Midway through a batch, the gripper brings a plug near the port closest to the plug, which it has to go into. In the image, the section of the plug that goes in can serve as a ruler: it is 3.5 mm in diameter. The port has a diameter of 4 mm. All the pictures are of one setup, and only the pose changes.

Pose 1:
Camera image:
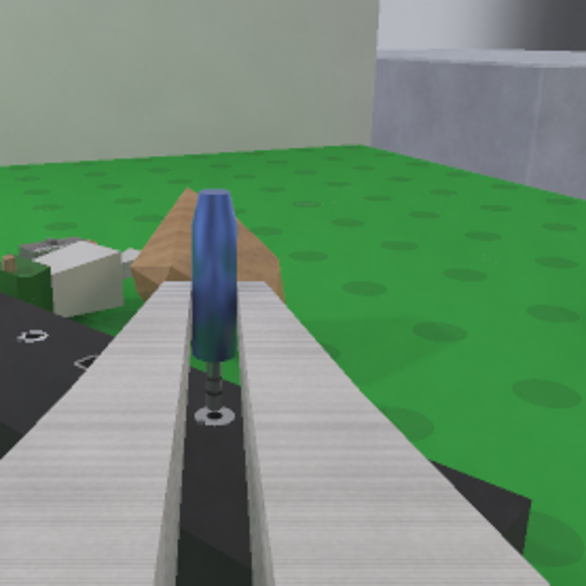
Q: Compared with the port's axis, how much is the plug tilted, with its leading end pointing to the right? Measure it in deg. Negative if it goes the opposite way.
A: -0.3
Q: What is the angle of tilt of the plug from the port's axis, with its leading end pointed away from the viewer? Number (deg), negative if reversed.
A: -0.1
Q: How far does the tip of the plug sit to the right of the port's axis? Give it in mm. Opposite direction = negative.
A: 0.0
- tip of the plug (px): [214, 409]

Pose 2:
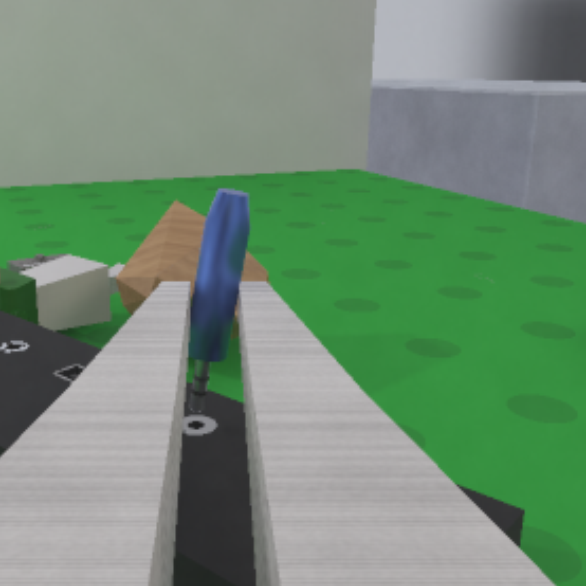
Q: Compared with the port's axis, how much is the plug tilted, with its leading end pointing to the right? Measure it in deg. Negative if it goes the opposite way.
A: -9.3
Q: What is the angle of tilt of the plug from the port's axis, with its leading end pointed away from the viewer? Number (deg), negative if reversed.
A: 0.4
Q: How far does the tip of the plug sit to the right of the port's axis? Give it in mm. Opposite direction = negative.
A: 0.0
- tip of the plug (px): [195, 409]
